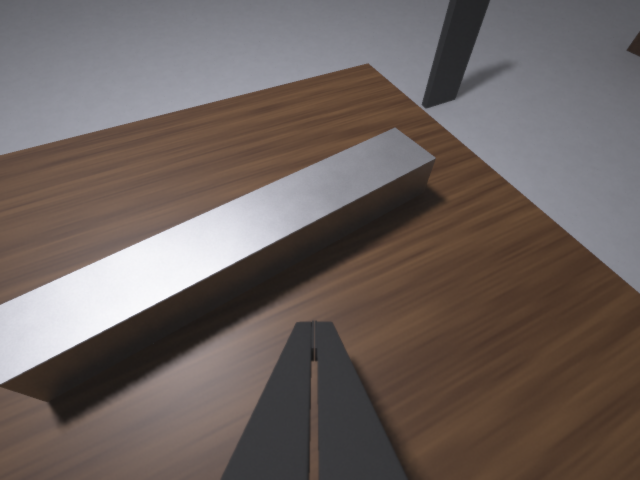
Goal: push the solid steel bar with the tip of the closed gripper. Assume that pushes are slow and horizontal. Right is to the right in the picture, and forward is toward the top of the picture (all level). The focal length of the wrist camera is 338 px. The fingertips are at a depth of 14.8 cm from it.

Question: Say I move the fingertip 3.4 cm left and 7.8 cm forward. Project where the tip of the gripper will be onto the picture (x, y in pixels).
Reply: (255, 196)

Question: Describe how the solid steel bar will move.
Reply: It slides, and turns counterclockwise by about 15° (seen from above).

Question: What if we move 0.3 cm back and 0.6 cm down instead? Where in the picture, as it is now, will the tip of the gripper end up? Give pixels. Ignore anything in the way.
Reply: (314, 337)

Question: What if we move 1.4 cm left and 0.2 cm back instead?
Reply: (282, 331)

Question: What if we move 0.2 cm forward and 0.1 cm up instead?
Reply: (314, 320)

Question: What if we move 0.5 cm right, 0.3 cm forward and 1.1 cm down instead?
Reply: (324, 329)
